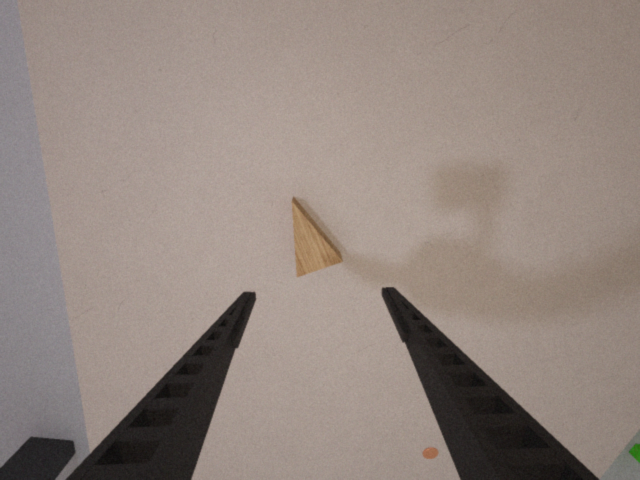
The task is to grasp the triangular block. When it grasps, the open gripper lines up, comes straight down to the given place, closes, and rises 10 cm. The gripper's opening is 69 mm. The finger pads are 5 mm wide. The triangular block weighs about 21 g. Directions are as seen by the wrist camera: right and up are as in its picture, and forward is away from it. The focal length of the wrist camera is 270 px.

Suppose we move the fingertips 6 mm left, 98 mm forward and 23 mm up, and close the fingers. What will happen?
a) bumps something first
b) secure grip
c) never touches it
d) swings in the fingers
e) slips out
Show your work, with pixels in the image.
Open fingertips: (275, 248) and (350, 246)
Their height above the table: 16 mm
Way in: clear.
The fingers overlap it by 6 mm from their tips.
Width at the pads: 34 mm
Once gripped, the pads press on it about 20° from head-on.
Weight: about 21 g
Center of mass: (311, 243), 3 mm horizontally from the middle of where it's gripped
The pads can hold that.
Answer: b
